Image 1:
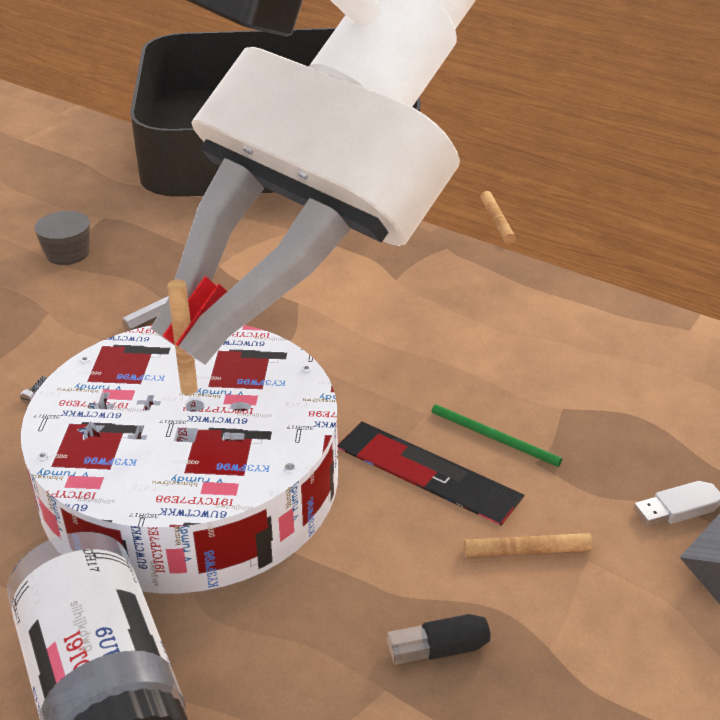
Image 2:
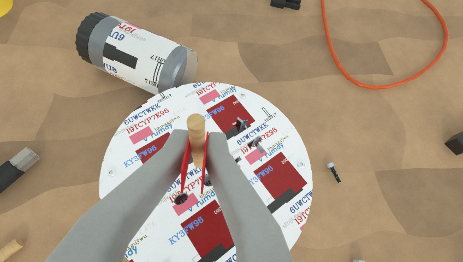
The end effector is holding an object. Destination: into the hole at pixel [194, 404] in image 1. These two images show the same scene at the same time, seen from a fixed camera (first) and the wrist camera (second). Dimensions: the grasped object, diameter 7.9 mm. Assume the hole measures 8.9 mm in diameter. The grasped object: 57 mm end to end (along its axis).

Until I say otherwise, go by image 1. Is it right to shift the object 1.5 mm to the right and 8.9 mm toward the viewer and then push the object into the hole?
Not yet. That move goes the wrong way. Shift the object 1.5 mm to the right and 8.9 mm away from the viewer. Then push it straight in.
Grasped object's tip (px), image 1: (189, 389)
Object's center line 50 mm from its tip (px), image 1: (178, 298)
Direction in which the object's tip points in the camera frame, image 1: [-0.01, 0.79, 0.62]
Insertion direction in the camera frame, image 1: [0.00, 0.79, 0.62]
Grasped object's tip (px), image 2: (199, 162)
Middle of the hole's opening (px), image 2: (208, 179)
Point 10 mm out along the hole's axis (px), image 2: (208, 175)
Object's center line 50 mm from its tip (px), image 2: (196, 128)
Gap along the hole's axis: 16.9 mm
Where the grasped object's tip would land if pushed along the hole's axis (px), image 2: (200, 169)
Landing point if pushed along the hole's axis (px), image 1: (192, 417)

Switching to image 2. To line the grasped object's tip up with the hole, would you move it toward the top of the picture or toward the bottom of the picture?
Down

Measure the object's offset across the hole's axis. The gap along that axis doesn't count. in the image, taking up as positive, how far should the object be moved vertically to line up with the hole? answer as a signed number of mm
-6.7 mm
